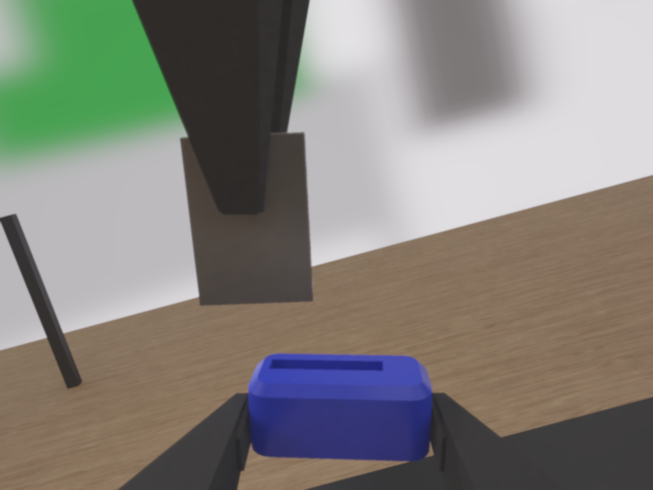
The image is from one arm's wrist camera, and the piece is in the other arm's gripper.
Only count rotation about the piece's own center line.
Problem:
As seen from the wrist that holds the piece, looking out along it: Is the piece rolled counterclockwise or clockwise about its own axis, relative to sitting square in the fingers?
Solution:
Counterclockwise
